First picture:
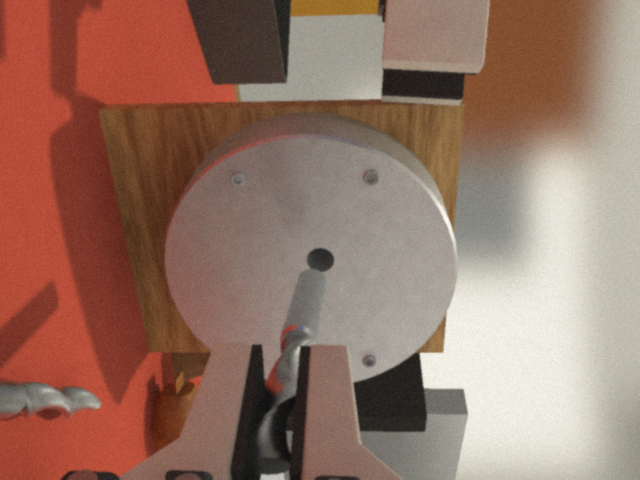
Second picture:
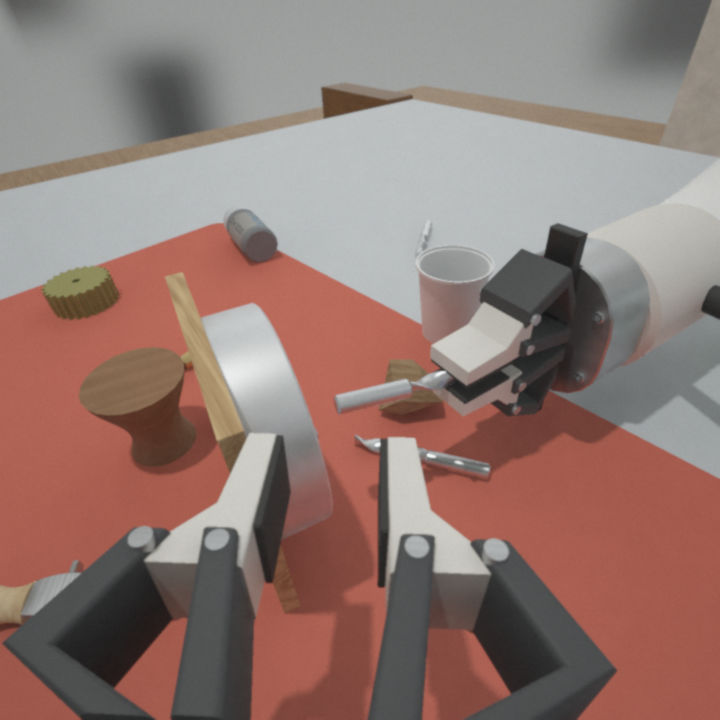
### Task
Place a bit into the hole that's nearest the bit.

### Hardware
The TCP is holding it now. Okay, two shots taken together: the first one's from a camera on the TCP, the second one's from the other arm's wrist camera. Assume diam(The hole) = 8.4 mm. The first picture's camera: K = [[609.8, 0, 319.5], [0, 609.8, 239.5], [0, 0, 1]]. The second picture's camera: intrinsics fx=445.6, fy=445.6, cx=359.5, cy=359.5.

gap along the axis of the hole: 17.2 mm
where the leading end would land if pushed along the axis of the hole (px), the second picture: (295, 420)
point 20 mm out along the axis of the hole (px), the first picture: (317, 297)
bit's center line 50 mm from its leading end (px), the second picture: (447, 378)
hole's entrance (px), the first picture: (320, 260)
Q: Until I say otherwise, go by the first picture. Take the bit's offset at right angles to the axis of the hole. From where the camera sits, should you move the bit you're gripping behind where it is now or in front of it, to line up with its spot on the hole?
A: Behind
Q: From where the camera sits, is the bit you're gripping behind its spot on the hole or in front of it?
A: In front
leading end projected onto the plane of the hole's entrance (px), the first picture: (315, 250)
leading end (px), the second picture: (335, 405)
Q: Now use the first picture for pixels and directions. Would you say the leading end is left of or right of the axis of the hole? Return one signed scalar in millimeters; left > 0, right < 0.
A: 1.8
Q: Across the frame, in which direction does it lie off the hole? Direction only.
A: left
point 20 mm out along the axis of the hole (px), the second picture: (338, 395)
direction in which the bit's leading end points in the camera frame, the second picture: [-0.95, 0.20, -0.25]
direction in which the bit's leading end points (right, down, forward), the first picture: [0.09, -0.36, 0.93]
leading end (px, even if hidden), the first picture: (312, 281)
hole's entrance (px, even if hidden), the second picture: (291, 412)
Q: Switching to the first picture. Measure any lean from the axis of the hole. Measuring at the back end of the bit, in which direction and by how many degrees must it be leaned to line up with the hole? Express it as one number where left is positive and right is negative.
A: -4°
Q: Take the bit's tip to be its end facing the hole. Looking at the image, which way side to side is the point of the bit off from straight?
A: Right
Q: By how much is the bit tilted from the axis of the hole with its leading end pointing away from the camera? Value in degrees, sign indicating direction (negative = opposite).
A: 7
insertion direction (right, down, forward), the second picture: [-0.90, 0.32, -0.31]
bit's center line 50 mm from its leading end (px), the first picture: (285, 388)
